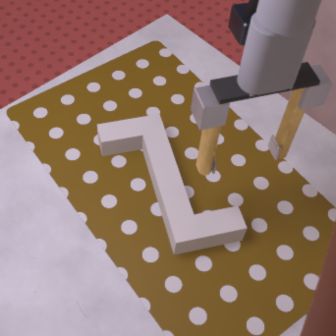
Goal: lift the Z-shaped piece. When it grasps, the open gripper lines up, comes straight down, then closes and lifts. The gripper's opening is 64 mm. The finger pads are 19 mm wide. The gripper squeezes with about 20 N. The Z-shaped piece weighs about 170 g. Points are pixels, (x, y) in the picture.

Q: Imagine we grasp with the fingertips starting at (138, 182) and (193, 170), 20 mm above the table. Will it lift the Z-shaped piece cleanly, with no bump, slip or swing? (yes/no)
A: yes
